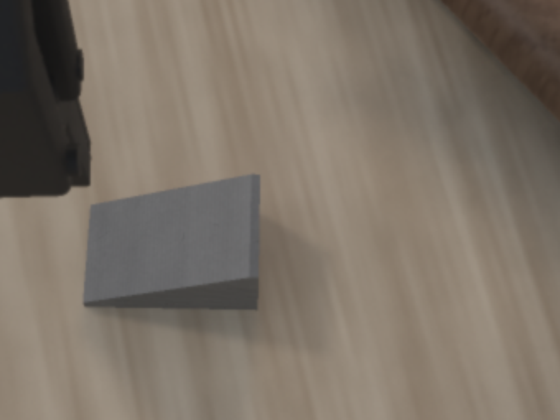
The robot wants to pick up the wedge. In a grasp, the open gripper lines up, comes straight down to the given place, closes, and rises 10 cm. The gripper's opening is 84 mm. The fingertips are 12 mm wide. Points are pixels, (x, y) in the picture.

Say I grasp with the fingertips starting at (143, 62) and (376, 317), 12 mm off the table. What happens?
It slips out as the fingers close.
